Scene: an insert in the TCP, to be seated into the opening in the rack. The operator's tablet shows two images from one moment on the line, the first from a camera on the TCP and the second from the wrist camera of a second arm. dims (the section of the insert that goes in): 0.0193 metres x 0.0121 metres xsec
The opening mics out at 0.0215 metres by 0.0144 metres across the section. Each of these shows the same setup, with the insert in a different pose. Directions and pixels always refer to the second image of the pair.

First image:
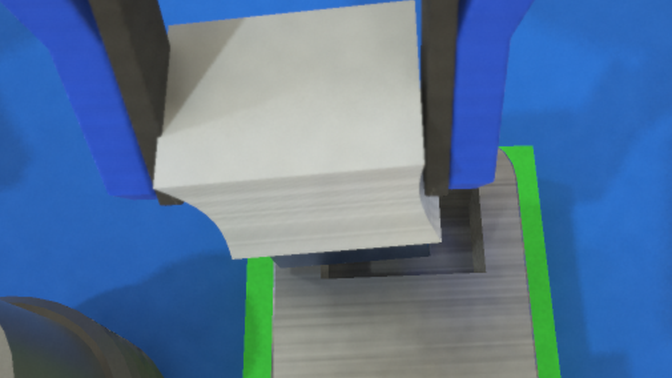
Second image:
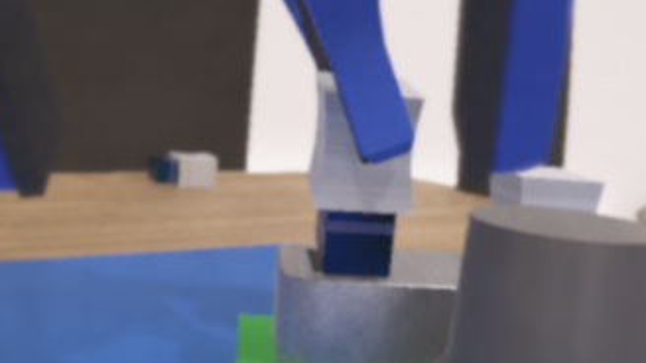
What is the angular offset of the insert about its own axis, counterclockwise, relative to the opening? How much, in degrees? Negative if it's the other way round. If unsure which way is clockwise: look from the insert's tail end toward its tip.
0
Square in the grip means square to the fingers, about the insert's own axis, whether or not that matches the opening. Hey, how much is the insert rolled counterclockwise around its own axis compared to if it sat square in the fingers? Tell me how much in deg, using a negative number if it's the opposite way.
0
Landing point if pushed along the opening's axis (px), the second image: (349, 268)

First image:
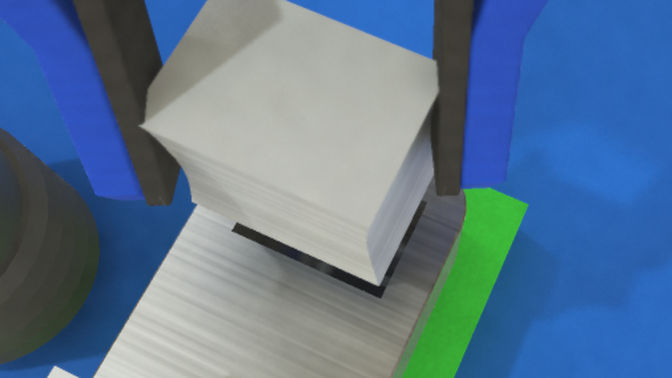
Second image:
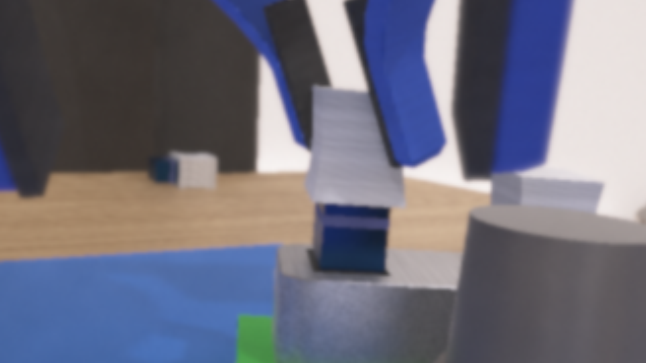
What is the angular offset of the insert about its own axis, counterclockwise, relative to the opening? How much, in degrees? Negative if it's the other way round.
0
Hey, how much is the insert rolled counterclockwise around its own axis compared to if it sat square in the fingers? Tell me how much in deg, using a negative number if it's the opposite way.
-27
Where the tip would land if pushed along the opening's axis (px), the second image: (346, 261)
